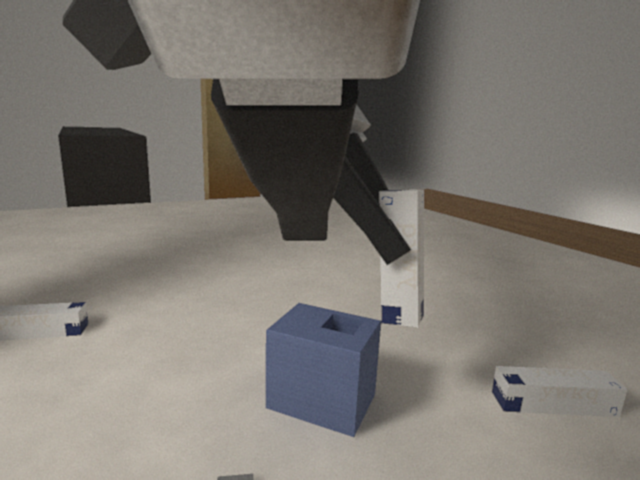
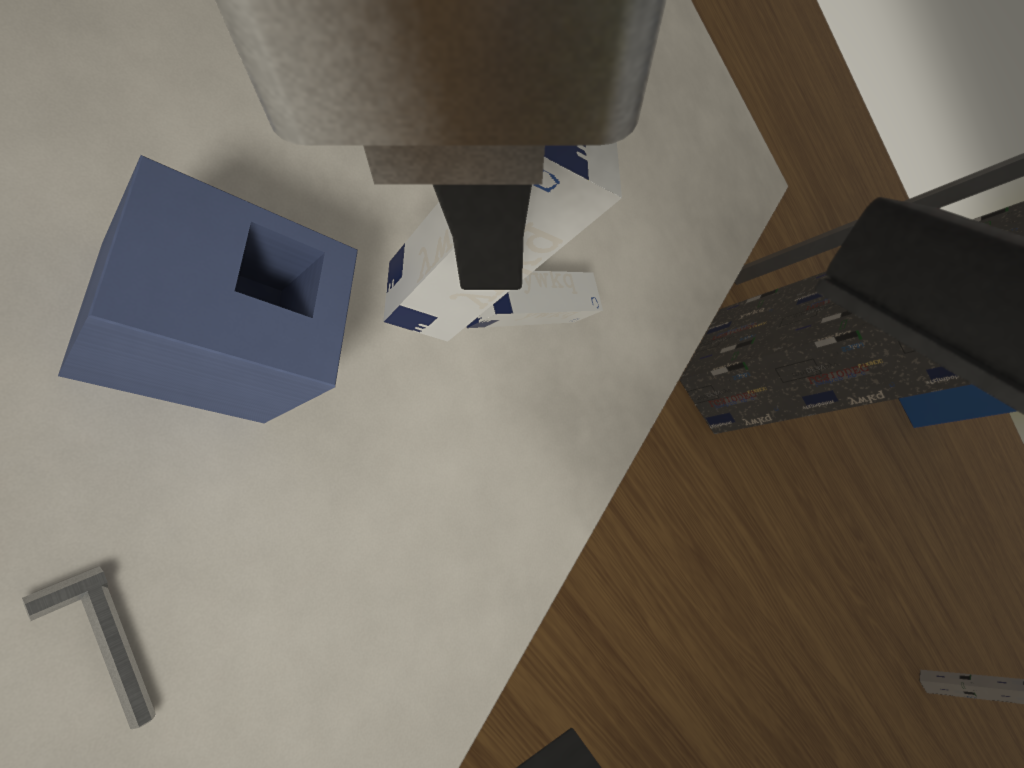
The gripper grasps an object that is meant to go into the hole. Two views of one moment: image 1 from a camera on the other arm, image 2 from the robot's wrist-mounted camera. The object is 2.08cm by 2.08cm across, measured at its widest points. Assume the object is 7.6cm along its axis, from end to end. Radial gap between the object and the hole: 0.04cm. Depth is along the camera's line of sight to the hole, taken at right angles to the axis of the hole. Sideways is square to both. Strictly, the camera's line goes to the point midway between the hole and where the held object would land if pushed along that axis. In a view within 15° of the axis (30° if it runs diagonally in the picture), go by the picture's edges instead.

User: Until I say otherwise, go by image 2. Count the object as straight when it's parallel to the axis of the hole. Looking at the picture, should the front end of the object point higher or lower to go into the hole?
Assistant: higher

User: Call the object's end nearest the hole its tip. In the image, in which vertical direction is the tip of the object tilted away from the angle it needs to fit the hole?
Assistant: Down

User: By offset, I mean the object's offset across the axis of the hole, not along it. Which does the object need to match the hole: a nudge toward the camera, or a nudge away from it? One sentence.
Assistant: It needs a nudge toward the camera.

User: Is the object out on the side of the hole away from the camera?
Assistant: Yes

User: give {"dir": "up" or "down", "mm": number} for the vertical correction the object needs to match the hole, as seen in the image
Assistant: {"dir": "up", "mm": 29.4}

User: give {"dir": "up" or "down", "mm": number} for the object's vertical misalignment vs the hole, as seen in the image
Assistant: {"dir": "down", "mm": 29.4}

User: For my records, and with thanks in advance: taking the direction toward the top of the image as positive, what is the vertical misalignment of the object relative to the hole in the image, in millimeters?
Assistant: -29.4 mm
